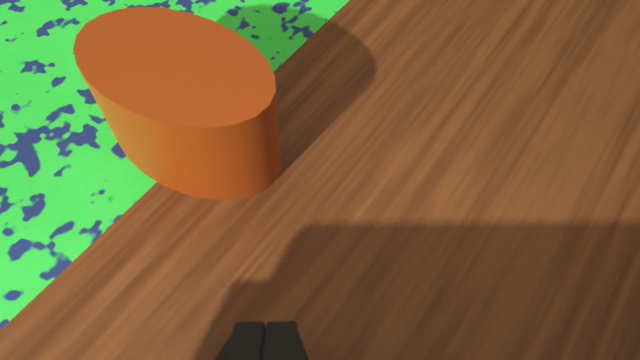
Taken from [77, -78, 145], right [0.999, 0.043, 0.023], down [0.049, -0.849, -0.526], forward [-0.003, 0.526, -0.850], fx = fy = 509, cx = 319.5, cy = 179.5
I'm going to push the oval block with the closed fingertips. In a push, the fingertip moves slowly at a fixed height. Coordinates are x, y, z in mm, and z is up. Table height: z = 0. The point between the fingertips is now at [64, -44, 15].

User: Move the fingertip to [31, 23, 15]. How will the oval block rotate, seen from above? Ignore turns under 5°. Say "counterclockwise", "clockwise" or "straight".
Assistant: straight
